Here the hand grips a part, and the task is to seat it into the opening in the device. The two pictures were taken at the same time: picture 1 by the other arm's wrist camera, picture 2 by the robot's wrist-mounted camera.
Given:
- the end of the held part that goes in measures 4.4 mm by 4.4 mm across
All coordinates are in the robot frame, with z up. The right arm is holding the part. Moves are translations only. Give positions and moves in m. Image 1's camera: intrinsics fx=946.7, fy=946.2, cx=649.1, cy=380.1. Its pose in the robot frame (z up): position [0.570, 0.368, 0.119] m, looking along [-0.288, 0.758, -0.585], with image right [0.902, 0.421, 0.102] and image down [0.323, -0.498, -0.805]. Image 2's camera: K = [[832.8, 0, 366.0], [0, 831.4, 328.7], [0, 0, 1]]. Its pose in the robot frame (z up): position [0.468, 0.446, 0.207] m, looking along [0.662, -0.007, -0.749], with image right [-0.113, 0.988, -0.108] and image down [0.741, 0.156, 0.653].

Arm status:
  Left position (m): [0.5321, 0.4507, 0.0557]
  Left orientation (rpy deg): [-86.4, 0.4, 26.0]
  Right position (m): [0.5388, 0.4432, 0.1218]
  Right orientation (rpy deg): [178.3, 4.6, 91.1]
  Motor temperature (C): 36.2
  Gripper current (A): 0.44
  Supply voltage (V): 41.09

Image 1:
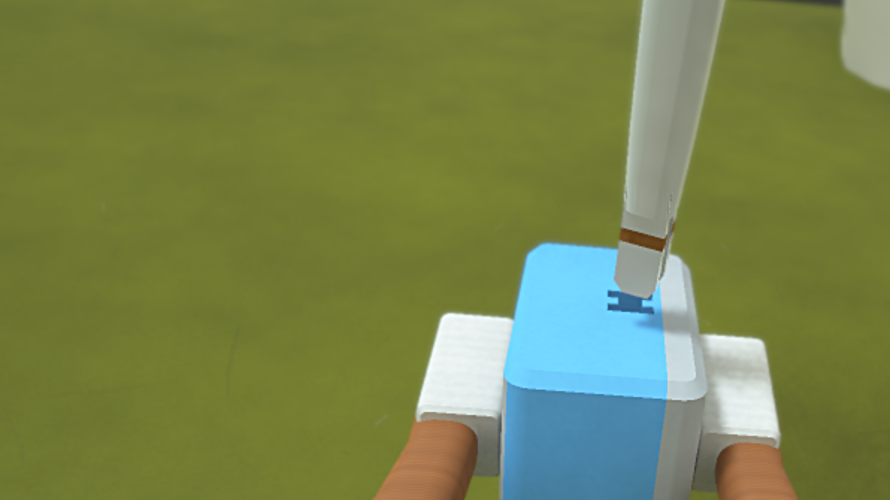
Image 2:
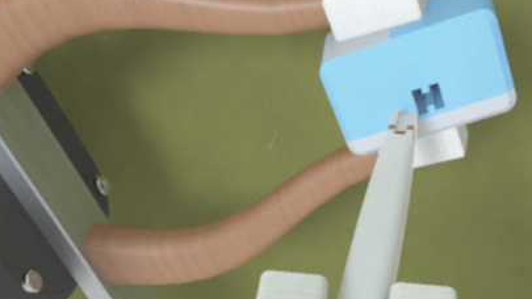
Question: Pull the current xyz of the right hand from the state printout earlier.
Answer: [0.5388, 0.4432, 0.1218]

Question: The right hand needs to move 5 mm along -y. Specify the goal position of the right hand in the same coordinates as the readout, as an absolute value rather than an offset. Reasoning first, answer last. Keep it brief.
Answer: Now at [0.5388, 0.4432, 0.1218]
Move by [0.0000, -0.0050, 0.0000]
x: 0.5388 + 0.0000 = 0.5388
y: 0.4432 - 0.0050 = 0.4382
z: 0.1218 + 0.0000 = 0.1218
=> [0.5388, 0.4382, 0.1218]
